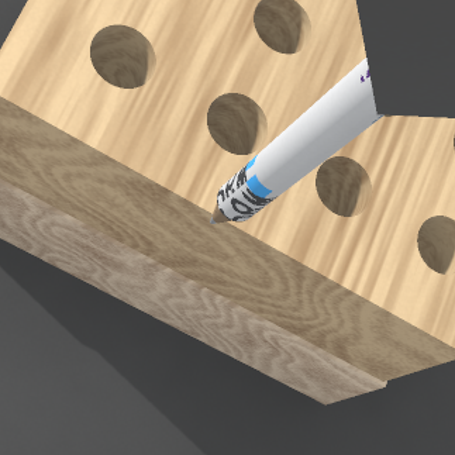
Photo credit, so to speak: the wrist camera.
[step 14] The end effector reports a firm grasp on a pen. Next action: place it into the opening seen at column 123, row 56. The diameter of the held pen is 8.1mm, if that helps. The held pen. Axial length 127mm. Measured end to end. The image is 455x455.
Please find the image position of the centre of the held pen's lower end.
(211, 222)
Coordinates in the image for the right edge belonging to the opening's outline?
(156, 62)
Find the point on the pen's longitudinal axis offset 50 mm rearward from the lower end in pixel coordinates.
(314, 137)
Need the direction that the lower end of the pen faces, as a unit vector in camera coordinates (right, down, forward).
[-0.41, 0.17, 0.90]
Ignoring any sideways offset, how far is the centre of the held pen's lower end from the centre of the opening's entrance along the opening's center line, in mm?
4.0 mm
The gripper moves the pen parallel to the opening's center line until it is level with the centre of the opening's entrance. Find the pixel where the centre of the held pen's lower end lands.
(205, 227)
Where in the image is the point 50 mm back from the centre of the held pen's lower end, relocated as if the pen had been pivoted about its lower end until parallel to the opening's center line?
(313, 136)
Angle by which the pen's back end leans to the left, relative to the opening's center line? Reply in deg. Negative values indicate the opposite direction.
-0.2
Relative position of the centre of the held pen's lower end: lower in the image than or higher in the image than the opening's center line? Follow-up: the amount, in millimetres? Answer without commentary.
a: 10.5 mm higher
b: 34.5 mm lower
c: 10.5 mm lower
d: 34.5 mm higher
b
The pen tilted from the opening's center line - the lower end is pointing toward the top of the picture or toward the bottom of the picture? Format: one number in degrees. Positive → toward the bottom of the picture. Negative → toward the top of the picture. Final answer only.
-0.2
